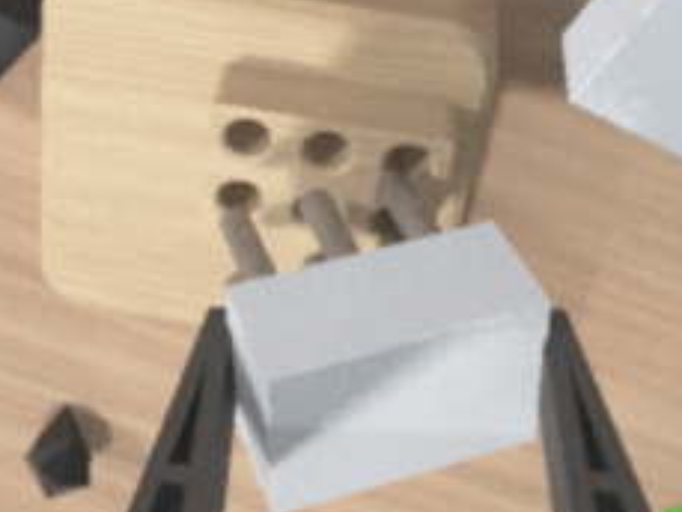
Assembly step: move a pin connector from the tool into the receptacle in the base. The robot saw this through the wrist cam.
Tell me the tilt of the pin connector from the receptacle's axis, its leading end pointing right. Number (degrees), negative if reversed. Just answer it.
-24
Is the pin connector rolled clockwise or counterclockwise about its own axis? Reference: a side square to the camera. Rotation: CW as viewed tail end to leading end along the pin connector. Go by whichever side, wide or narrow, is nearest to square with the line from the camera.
clockwise
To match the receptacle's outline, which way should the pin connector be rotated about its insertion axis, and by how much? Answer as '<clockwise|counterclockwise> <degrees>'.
clockwise 9
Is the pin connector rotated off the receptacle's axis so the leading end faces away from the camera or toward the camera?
away
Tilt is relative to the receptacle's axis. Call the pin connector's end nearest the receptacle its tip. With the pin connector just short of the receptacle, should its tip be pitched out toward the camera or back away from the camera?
Out toward the camera
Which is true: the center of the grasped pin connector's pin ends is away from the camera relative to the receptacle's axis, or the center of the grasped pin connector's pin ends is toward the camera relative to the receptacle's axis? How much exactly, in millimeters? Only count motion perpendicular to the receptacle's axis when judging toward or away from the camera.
away, 3 mm
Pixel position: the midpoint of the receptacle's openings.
(322, 183)
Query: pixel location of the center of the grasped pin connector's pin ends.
(314, 233)
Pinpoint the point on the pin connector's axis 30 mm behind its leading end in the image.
(391, 377)
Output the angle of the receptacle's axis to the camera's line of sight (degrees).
41°
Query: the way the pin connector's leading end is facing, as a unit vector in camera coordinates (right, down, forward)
[-0.30, -0.52, 0.80]
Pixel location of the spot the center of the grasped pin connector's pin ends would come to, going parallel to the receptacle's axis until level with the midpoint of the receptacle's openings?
(319, 200)
